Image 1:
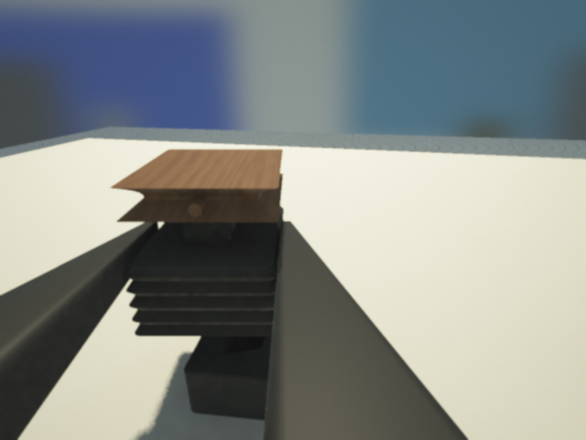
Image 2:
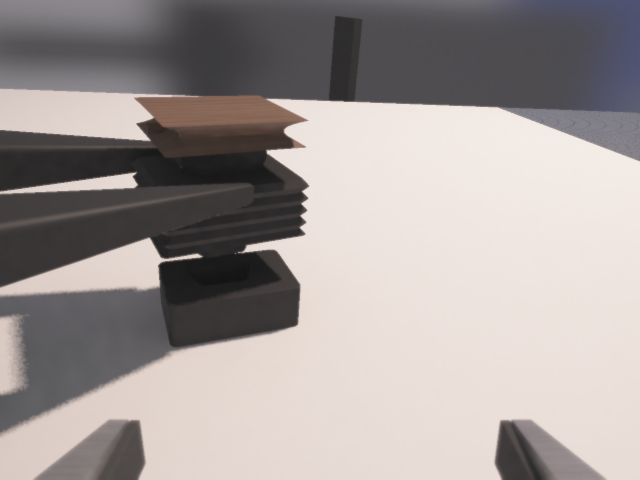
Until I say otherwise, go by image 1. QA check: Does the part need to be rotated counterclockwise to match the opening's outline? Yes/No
No

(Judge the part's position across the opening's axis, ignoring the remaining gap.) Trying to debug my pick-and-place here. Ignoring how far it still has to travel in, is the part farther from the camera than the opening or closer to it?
Farther

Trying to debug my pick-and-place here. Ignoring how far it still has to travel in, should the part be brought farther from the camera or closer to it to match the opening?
Closer

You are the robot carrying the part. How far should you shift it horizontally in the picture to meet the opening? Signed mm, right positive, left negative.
+7.7 mm

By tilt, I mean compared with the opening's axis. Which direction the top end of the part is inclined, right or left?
It is inclined to the right.
